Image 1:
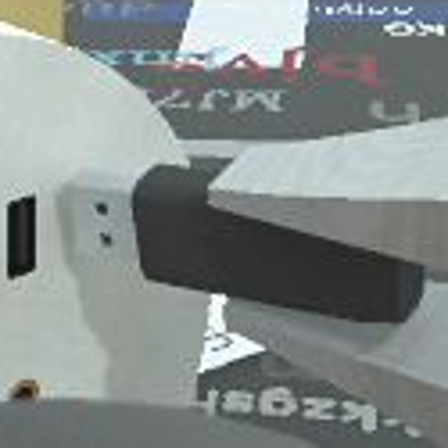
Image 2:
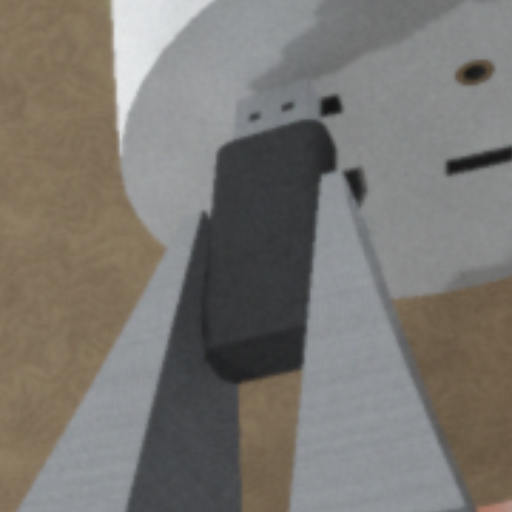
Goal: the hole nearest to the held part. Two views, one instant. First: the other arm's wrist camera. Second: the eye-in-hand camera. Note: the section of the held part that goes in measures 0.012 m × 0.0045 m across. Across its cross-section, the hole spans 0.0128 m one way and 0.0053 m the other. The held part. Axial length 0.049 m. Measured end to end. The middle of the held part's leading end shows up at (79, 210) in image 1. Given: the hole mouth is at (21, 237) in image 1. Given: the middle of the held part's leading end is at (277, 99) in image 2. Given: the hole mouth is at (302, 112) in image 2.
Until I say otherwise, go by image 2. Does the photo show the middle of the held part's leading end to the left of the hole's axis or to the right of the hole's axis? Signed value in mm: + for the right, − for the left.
-3.4

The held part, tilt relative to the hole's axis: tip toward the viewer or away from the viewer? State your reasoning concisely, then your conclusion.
If it were straight, the held part would be seen about 53° from end-on
It's seen about 38° from end-on
Its rear end leans 53 - 38 = 15° toward the viewer, so its tip points away from the viewer
Answer: away

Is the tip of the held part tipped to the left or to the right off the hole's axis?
right

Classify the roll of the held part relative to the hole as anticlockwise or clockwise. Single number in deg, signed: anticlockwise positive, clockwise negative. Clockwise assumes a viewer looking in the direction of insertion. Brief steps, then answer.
Across its tip, its midline runs from (241, 110) to (315, 87)
Matched to the hole, that would run from (239, 105) to (316, 92)
So it's rolled about 10° anticlockwise
Answer: 10

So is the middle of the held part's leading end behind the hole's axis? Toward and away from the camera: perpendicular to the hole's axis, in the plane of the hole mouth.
no

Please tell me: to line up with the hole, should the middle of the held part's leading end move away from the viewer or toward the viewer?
away
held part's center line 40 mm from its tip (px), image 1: (343, 253)
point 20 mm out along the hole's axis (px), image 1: (111, 286)
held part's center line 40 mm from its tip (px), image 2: (271, 300)
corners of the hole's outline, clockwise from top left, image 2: (259, 111), (338, 93), (343, 112), (266, 130)
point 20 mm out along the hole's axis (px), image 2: (322, 219)
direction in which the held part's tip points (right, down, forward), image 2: [0.04, -0.66, 0.75]
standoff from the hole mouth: 2.9 mm
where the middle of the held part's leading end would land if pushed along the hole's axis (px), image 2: (275, 84)
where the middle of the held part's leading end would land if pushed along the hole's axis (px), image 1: (67, 204)

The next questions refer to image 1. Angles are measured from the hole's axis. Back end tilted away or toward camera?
away

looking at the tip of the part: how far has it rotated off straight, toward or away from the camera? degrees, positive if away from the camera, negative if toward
-10°

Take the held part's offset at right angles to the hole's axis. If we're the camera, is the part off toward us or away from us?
away from us

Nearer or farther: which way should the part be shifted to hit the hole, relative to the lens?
Nearer
